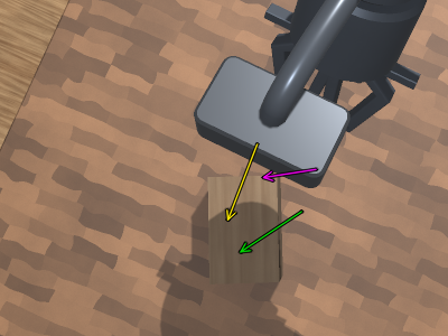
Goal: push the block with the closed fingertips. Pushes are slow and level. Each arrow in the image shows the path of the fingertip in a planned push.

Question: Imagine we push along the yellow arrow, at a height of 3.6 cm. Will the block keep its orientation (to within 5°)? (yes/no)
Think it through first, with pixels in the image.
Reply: The push goes from (257, 143) to (228, 219).
In the image, it goes mostly down.
The center of mass is at (246, 227).
The push's line passes left of the center of mass.
Pushing down, left of the center of mass, turns it counterclockwise.
Answer: no
